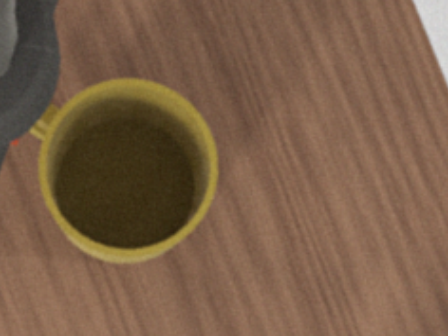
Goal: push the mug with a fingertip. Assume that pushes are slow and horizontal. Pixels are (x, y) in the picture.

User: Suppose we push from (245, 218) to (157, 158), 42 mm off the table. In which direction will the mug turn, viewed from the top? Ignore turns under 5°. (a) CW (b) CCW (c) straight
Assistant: b
